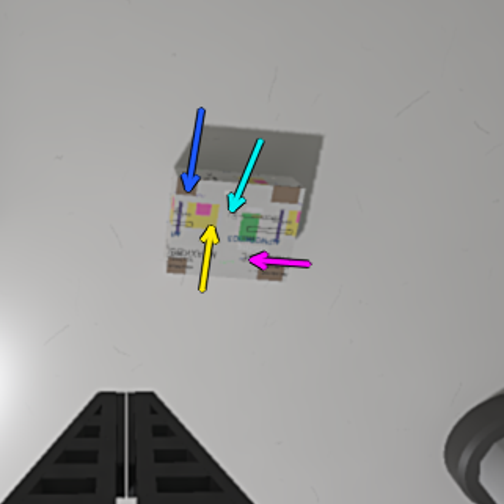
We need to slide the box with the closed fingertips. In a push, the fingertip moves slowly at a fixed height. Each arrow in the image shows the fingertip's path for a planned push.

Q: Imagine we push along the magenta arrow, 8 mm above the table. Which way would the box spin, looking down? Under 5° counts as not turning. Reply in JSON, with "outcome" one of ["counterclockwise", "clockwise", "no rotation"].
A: {"outcome": "clockwise"}
